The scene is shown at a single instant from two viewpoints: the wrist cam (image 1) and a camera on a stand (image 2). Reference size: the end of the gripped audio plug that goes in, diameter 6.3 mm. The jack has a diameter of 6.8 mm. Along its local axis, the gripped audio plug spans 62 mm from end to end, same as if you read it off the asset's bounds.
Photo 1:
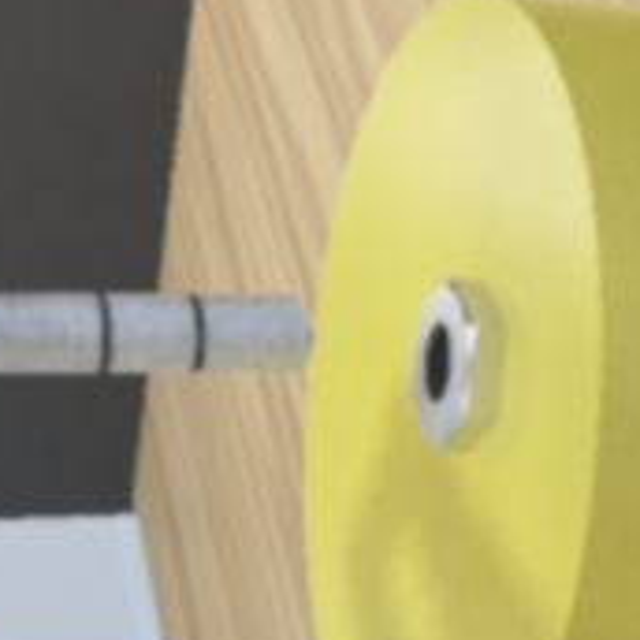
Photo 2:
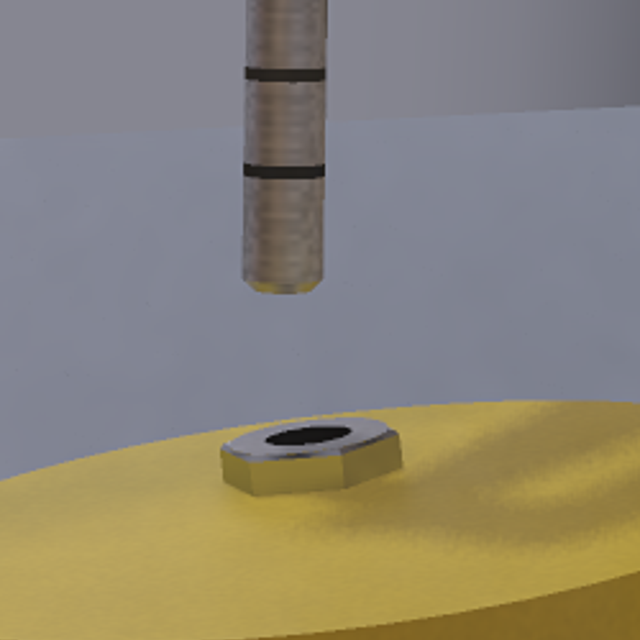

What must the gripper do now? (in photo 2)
Swing the gripped audio plug's back end 8 degrees left, pivoting on its tip. Move the gripped audio plug 1 mm right and 2 mm toward the camera. Then guide it straight in.
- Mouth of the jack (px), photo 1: (438, 362)
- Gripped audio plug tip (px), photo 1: (307, 333)
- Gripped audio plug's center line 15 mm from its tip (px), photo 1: (124, 333)
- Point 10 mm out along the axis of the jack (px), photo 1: (316, 346)
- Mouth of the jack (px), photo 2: (308, 436)
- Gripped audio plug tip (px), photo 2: (282, 290)
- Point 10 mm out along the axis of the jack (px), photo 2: (293, 309)
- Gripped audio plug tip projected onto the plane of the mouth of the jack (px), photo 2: (299, 432)
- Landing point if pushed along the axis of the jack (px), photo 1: (447, 351)
